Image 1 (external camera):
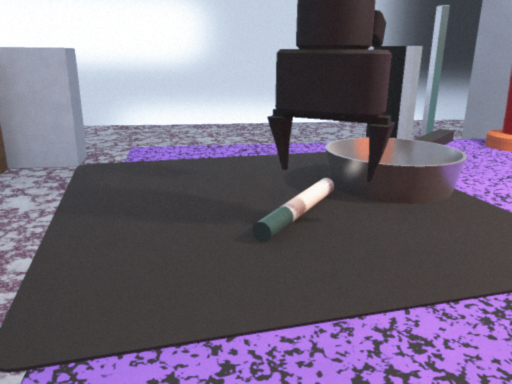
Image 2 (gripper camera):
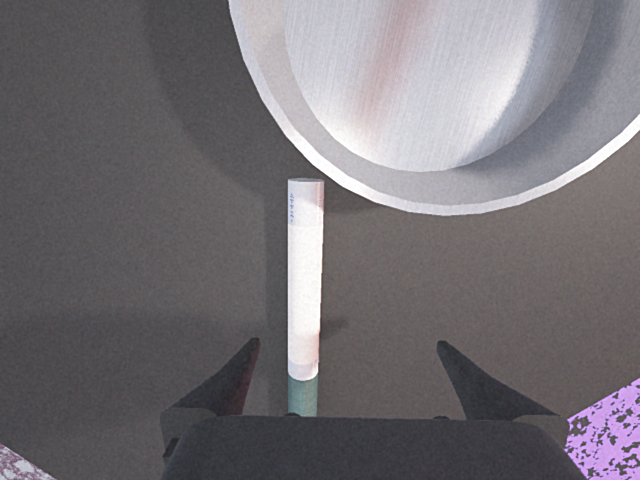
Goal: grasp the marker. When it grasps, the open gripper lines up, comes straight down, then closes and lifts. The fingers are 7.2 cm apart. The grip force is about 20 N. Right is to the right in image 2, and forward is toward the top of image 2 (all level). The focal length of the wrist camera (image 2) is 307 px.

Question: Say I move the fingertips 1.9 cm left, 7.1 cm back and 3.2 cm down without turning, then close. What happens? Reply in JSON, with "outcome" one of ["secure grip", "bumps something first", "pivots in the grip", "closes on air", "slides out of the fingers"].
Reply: {"outcome": "secure grip"}

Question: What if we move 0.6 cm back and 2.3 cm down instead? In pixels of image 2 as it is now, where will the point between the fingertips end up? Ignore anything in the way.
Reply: (344, 327)

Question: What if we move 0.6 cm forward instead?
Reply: (348, 331)

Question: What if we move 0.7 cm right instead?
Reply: (365, 344)

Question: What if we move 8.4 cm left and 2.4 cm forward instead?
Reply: (134, 289)

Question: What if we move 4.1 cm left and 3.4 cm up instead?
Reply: (222, 413)

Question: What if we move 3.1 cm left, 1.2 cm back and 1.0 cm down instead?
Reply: (276, 352)
